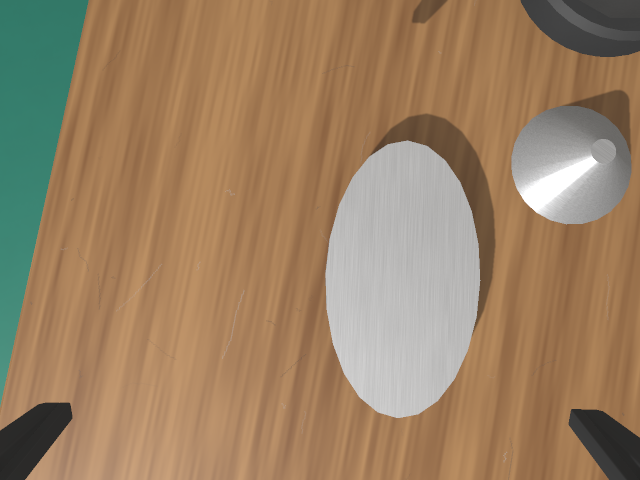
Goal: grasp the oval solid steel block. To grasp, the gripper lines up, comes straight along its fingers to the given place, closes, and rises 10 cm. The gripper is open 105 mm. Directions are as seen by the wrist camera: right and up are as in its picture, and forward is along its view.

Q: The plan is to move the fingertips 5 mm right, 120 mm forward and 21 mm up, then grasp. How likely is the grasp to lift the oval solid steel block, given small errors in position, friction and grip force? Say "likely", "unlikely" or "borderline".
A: unlikely
